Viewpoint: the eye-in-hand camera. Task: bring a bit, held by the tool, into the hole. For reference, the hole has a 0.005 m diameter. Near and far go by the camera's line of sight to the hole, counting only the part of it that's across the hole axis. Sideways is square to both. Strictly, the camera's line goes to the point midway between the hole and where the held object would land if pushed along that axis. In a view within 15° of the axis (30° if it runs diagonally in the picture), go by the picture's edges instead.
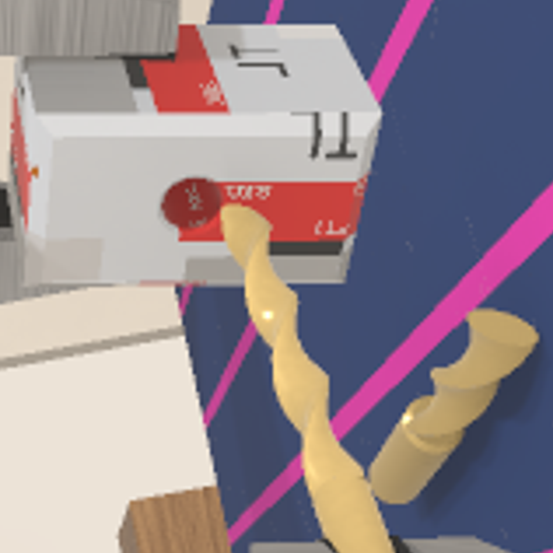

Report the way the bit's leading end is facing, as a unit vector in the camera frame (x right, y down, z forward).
[-0.08, -0.63, 0.77]

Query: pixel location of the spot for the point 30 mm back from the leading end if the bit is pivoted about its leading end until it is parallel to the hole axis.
[334, 468]

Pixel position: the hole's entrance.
[192, 206]

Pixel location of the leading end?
[241, 215]

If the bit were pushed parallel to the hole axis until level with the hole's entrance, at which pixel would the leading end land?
[238, 206]

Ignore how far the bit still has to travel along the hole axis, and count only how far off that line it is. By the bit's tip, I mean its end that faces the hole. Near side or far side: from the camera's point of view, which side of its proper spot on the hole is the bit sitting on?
Far side

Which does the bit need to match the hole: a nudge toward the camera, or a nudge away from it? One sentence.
It needs a nudge toward the camera.

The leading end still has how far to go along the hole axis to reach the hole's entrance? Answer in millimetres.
1 mm

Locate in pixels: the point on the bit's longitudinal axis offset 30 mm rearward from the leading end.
[332, 471]
